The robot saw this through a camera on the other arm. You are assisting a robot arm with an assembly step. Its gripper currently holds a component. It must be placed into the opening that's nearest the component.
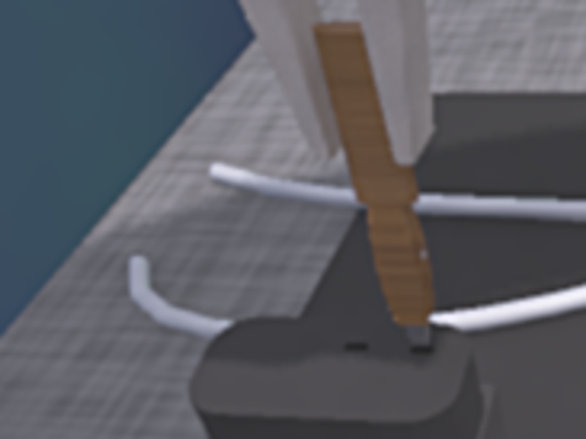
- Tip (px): (421, 341)
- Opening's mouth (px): (422, 349)
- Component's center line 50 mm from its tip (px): (376, 152)
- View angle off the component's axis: 51°
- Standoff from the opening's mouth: 1 mm
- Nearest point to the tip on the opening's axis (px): (421, 345)
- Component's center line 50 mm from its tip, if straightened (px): (372, 157)
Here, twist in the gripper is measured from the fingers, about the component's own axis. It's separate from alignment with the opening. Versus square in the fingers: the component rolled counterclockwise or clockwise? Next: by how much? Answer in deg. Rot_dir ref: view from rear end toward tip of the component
Hard to tell from this view: probably between 5° clockwise and 45° counterclockwise. I'd look again from closer, or from another side.
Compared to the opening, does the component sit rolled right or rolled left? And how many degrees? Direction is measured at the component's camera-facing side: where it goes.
Hard to tell from this view: probably between 26° left and 25° right. A closer look or another angle would help.
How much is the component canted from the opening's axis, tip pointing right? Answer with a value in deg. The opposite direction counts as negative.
-1
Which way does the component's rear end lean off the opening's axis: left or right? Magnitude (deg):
Right, 1°
